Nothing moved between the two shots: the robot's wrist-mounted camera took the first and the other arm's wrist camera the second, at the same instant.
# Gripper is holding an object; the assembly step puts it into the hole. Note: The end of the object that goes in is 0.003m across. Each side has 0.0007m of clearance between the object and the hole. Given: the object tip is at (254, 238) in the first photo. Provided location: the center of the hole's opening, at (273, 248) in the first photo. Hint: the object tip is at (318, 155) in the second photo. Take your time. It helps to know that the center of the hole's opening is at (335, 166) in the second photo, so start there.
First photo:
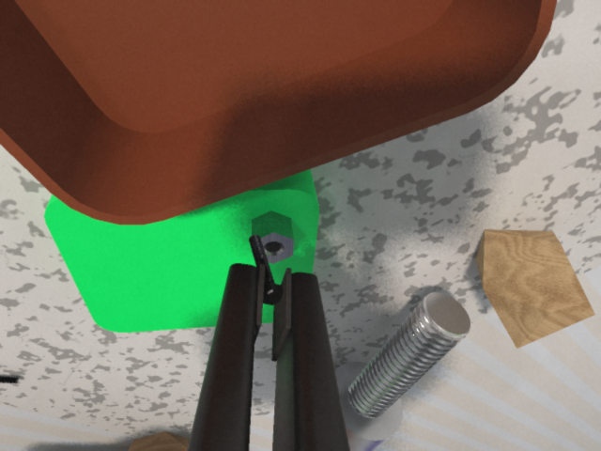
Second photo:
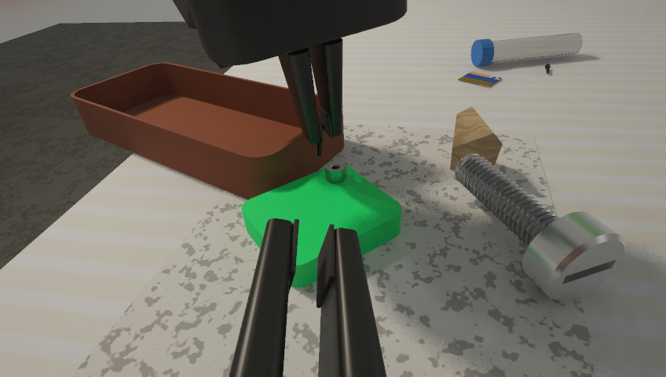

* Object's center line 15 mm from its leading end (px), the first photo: (268, 284)
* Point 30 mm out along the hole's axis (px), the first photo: (283, 347)
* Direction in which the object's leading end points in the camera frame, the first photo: [-0.27, -0.66, 0.70]
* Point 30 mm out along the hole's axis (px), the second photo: (332, 120)
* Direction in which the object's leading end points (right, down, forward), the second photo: [-0.06, 0.88, 0.48]
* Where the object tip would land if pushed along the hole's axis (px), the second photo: (319, 162)
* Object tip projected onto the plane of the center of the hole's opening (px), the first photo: (253, 224)
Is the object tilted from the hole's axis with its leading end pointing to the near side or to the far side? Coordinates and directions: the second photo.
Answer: Near side
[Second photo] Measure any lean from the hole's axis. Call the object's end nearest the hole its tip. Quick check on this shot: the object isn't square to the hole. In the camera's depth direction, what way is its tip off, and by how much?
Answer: Toward the camera, 7°
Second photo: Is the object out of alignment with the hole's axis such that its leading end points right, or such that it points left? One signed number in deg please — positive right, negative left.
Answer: -7
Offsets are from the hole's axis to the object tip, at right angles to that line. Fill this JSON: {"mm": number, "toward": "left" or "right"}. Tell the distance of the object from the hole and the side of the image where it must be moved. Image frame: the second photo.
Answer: {"mm": 9, "toward": "right"}
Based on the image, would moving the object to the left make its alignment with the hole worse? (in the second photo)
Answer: Yes
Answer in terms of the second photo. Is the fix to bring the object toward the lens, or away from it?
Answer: Toward the lens, 6 mm.
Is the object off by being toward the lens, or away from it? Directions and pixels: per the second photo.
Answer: Away from the lens, 6 mm.
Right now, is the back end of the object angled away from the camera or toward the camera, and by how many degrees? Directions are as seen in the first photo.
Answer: Toward the camera, 2 degrees
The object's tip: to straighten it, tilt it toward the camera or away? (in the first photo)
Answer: Toward, by 2°.
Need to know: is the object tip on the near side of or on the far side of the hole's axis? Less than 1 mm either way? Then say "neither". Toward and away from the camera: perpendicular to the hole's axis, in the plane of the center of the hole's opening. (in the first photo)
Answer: Near side
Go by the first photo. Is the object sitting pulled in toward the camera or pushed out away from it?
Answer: Pulled in toward the camera, 10 mm.
